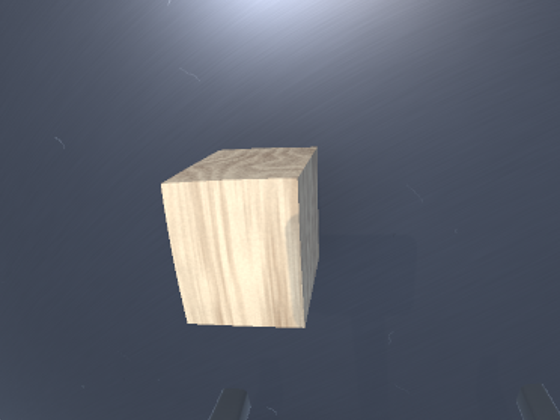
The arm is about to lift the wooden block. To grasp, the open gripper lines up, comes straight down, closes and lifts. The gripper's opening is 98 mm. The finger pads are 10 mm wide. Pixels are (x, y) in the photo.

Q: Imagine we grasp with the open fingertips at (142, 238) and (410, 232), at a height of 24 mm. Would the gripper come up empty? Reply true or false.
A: false
